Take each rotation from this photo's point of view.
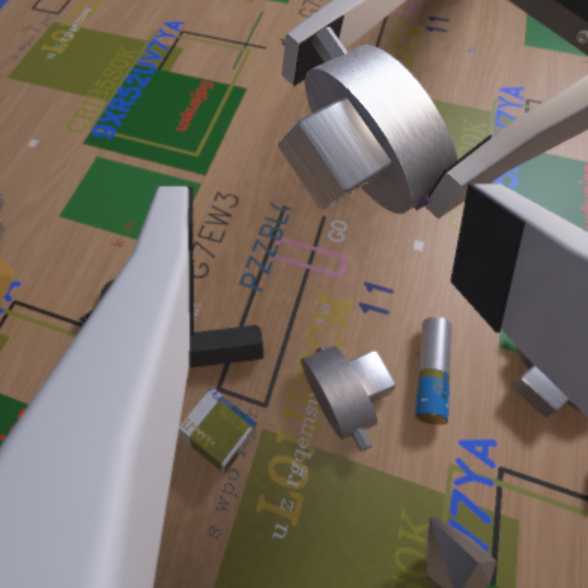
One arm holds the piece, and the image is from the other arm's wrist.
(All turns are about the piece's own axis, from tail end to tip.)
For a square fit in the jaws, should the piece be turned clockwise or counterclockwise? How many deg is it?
Counterclockwise, 17°
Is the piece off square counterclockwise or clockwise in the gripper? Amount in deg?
Clockwise, 17°
